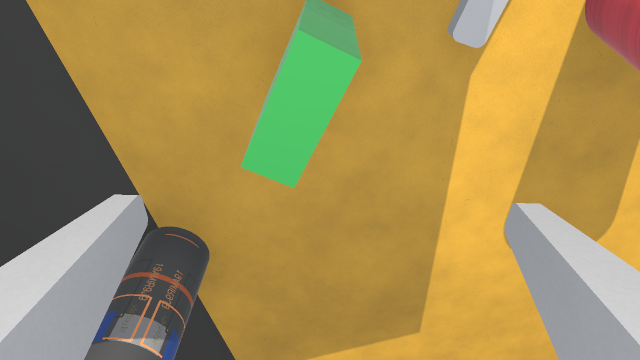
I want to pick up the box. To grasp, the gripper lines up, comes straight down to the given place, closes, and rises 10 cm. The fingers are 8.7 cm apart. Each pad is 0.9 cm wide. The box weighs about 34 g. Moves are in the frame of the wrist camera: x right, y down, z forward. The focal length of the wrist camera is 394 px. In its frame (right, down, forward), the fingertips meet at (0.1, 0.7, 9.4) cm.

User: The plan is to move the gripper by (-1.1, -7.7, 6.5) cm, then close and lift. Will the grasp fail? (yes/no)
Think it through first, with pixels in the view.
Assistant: Open fingertips: (189, 5) and (404, 8)
Their height above the table: 5.9 cm
Way in: clear.
The fingers overlap it by 2.2 cm from their tips.
They only catch its edge, so the first finger pushes it aside.
Answer: yes
